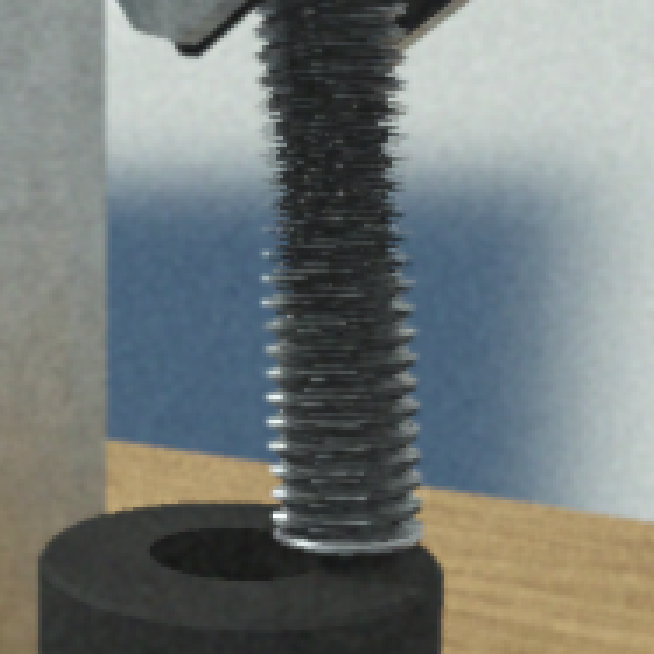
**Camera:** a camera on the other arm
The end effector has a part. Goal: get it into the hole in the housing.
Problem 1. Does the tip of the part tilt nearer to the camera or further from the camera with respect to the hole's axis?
Nearer
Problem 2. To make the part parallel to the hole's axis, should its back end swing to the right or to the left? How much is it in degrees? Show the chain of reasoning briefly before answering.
Tip at (347, 539)
20 mm back along its center line: (334, 161)
If it were straight, that would be at (358, 160)
The difference has a component of 23.2 px to the left
At about 19.88 px/mm, that's 23.2 / 19.88 = 1.2 mm
Its back end leans asin(1.2 / 20) = 3° that way, so its tip points to the right
=> Right, 3°
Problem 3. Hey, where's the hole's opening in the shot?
(237, 552)
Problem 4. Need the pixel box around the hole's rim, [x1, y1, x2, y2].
[149, 527, 326, 580]
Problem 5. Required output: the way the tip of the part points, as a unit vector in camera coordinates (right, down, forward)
[0.06, 0.99, 0.09]
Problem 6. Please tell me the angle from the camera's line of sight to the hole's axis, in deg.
73°
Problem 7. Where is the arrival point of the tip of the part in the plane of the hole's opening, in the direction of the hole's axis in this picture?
(347, 558)
